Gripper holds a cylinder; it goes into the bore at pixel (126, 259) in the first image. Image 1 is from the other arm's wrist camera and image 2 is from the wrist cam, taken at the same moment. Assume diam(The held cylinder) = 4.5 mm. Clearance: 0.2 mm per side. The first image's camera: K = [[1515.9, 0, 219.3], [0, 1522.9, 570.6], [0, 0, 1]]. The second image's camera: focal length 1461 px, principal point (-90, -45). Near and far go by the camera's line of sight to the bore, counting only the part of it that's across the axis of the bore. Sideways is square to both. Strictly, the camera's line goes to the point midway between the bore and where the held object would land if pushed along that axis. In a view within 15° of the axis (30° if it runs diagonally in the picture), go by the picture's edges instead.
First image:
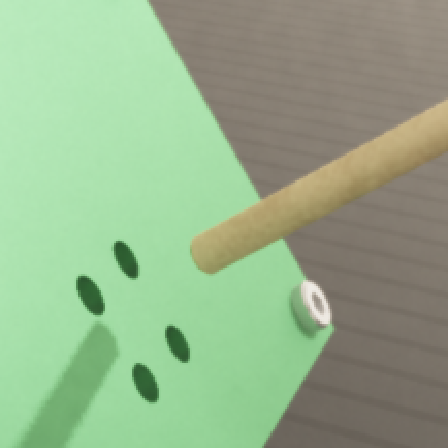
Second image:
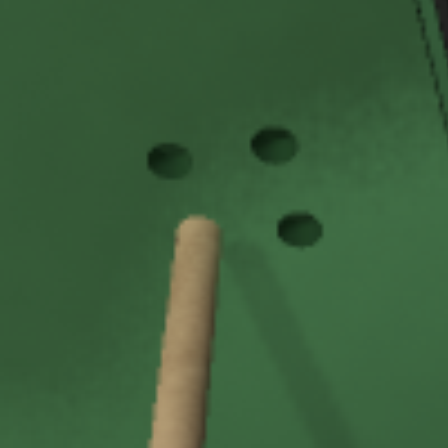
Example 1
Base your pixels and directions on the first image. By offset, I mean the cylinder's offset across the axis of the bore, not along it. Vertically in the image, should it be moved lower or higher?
Higher
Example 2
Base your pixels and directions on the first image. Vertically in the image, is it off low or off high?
Low
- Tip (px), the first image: (198, 258)
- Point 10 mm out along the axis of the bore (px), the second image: (161, 220)
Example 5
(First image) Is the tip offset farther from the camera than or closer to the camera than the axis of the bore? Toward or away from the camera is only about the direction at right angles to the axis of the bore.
Closer
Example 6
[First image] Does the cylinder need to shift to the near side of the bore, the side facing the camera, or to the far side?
far
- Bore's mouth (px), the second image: (169, 161)
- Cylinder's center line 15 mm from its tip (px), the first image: (313, 197)
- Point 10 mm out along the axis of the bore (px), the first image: (197, 220)
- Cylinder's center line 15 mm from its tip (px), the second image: (189, 334)
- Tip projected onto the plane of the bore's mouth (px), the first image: (133, 292)
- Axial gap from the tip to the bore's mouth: 9.1 mm
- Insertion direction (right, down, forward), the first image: [-0.81, 0.32, 0.49]
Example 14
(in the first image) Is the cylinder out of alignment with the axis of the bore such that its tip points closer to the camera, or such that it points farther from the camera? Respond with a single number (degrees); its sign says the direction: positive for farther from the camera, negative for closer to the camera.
0
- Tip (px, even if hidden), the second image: (200, 230)
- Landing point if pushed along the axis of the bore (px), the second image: (206, 176)
